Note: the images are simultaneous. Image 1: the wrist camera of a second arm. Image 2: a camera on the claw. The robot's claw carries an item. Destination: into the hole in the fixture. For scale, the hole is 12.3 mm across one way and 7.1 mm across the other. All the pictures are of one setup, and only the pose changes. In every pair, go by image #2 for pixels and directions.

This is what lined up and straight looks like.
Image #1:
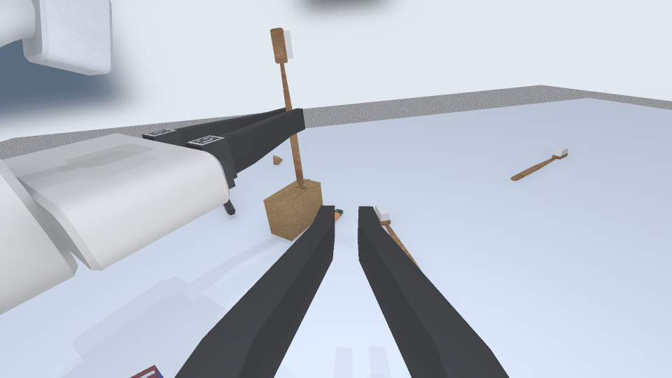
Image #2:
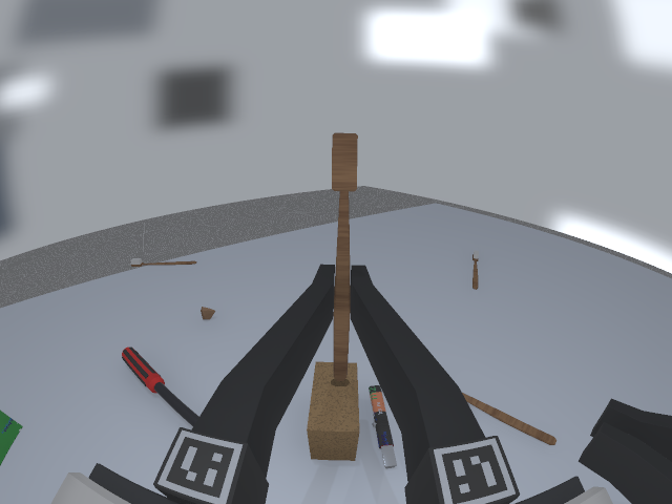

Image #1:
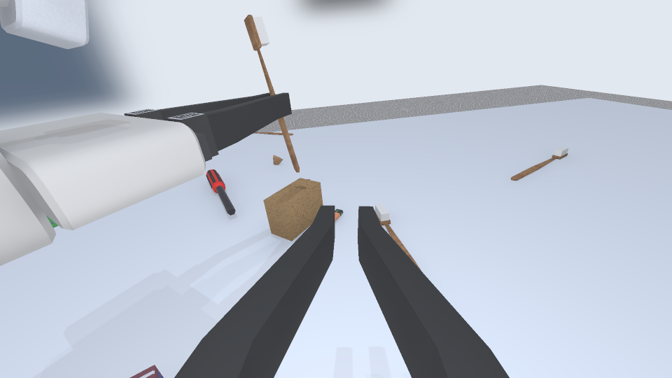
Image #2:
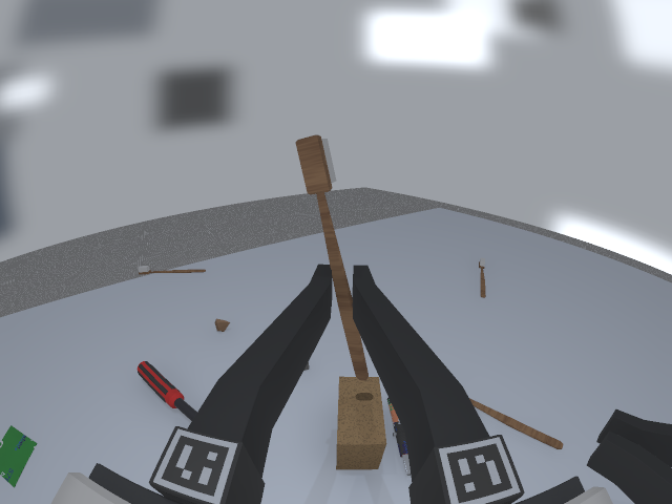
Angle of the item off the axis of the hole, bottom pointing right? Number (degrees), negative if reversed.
12

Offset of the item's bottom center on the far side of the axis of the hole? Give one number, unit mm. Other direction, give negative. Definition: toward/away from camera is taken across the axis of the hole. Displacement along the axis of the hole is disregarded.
0.7

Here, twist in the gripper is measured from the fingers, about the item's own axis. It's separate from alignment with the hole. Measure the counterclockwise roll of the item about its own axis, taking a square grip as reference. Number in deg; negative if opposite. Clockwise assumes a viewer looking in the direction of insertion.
-19
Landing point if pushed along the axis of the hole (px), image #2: (361, 395)
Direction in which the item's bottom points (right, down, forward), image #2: [0.21, 0.92, 0.34]

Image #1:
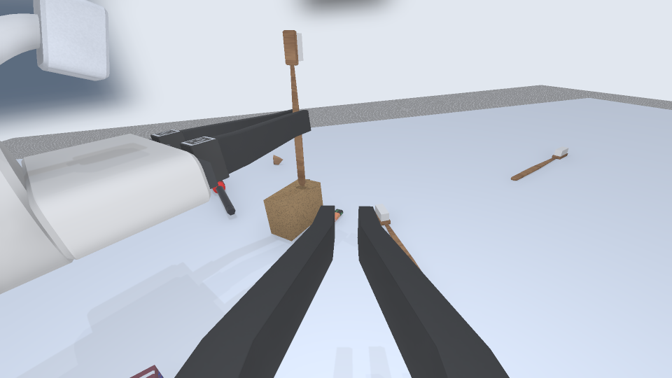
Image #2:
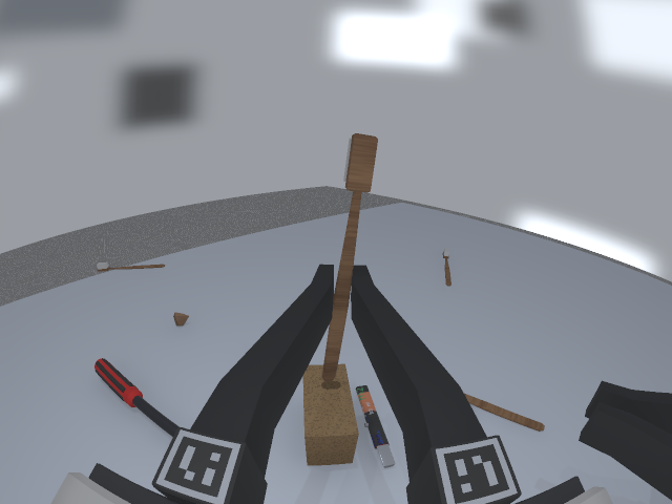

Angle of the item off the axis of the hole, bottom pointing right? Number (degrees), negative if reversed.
-5

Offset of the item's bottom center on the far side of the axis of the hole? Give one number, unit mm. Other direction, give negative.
3.3

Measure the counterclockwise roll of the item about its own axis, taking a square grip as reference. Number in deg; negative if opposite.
13
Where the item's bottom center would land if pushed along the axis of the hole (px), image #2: (328, 381)
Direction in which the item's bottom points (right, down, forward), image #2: [-0.12, 0.93, 0.35]

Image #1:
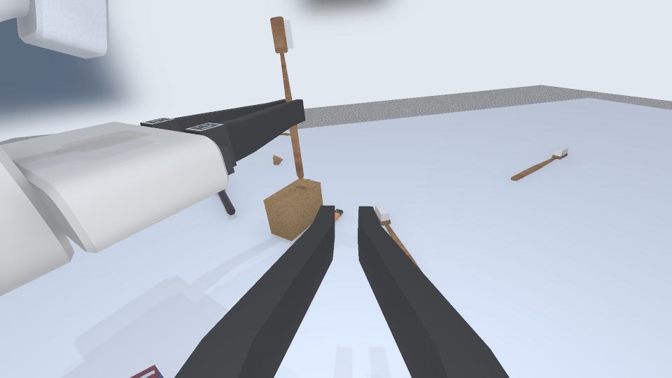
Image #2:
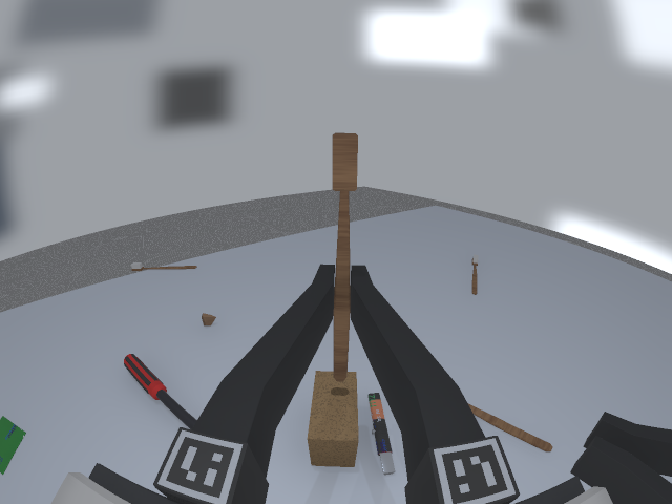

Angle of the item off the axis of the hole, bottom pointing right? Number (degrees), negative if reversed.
0

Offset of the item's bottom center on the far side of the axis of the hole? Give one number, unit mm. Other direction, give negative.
1.5

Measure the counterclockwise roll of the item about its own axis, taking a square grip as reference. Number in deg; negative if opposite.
0
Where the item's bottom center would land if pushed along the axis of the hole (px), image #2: (339, 389)
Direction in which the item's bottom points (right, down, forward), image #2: [-0.01, 0.93, 0.36]
